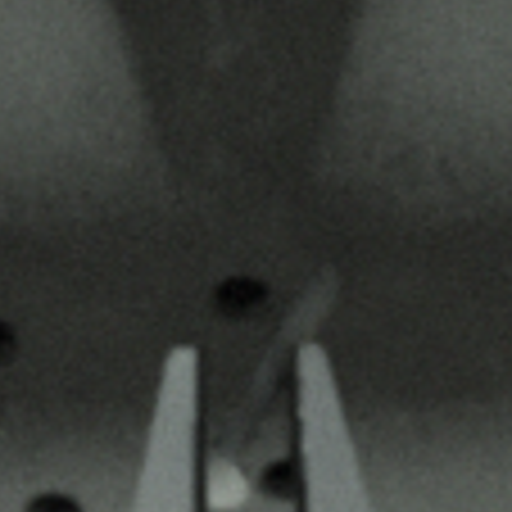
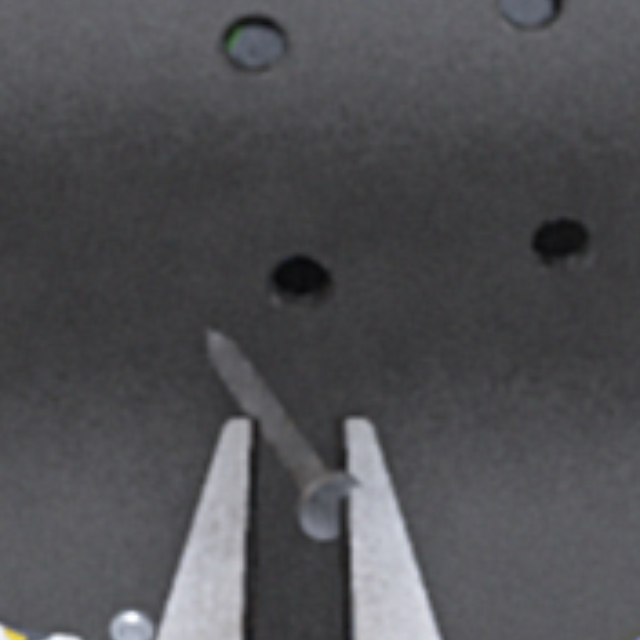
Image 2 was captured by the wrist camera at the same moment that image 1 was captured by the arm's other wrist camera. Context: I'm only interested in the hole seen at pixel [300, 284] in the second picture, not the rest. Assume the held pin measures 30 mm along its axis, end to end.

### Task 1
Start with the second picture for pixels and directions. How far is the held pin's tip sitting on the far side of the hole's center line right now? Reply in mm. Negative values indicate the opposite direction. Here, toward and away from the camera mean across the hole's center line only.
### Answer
+5.6

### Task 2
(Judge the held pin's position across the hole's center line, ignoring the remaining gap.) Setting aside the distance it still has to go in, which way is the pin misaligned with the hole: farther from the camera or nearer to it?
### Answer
Farther

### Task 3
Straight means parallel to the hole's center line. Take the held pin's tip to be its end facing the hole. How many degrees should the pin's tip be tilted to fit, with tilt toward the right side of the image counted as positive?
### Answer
23°

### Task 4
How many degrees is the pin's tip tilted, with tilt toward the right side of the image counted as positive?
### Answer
-23°

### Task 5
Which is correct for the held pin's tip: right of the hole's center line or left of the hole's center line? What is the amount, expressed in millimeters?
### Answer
Left, 8.8 mm

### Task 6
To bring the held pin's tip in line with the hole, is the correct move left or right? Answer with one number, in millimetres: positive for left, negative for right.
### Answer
-8.8
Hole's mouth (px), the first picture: (242, 302)
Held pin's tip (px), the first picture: (338, 259)
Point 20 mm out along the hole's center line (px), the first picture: (246, 455)
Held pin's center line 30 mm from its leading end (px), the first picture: (213, 478)
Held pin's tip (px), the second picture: (207, 330)
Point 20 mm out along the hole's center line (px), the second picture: (300, 400)
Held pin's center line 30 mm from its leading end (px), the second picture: (333, 506)
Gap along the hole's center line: 0.2 mm
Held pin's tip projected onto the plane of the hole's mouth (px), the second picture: (207, 329)
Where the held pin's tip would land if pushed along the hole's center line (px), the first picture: (338, 258)
